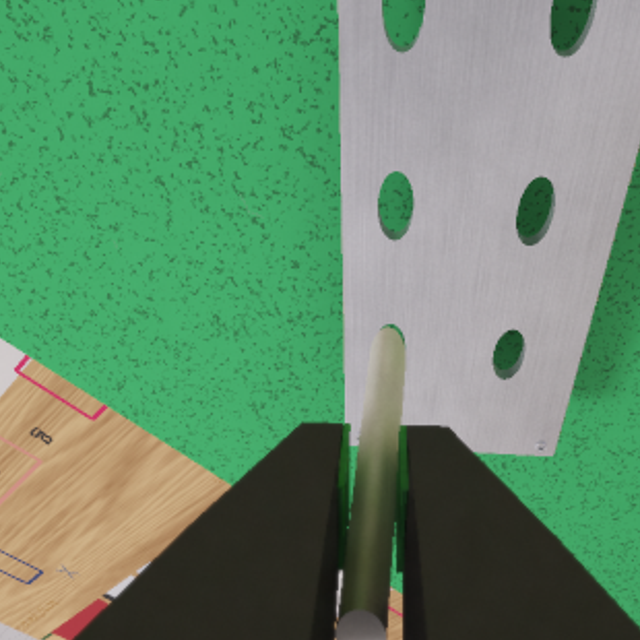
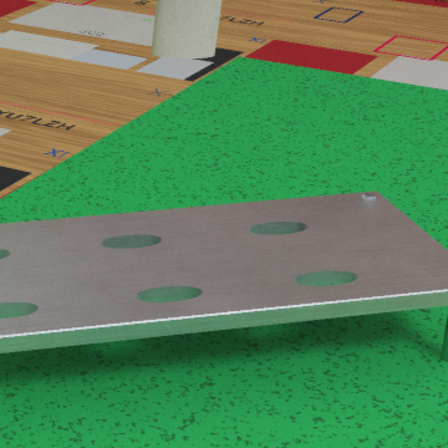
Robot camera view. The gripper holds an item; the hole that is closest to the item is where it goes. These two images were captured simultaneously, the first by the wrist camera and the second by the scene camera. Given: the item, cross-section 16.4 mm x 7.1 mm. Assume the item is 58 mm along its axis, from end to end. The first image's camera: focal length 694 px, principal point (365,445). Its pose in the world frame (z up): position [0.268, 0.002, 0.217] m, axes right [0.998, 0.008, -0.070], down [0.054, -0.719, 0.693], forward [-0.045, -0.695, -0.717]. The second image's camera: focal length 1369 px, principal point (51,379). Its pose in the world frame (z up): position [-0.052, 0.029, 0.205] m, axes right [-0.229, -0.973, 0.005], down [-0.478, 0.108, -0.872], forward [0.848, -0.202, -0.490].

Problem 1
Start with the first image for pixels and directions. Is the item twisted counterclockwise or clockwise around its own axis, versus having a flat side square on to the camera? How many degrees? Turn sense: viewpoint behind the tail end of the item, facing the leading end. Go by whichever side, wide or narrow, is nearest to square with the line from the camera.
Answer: counterclockwise, 3 deg
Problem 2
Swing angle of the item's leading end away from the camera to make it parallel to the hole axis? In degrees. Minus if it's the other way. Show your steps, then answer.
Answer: If it were straight, the item would be seen about 37° from end-on
It's seen about 41° from end-on
Its tail end leans 41 - 37 = 4° away from the camera, so its leading end points toward the camera
So: 4
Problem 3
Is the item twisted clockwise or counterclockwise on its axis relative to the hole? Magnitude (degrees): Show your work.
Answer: Across its leading end, its midline runs from (369,360) to (405,362)
Matched to the hole, that would run from (369,360) to (405,362)
So it's rolled about 0°
So: 0 deg
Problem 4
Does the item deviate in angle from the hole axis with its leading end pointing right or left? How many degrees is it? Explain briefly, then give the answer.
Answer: Leading end at (387,361)
50 mm back along its center line: (365,587)
If it were straight, that would be at (371,575)
The difference has a component of 4.1 px left
At about 6.98 px/mm, that's 4.1 / 6.98 = 0.6 mm
Its tail end leans asin(0.6 / 50) = 1° that way, so its leading end points right
So: right, 1 deg
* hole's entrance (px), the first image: (395,207)
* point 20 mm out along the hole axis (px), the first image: (392,244)
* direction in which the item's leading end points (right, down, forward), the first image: [0.08, -0.74, 0.67]
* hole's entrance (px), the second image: (168,294)
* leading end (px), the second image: (182,54)
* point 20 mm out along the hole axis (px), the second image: (172,225)
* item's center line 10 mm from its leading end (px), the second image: (187,13)
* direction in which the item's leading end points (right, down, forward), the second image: [-0.07, 0.87, 0.49]
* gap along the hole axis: 65.0 mm
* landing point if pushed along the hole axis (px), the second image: (170,292)
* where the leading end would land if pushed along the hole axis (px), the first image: (399,210)
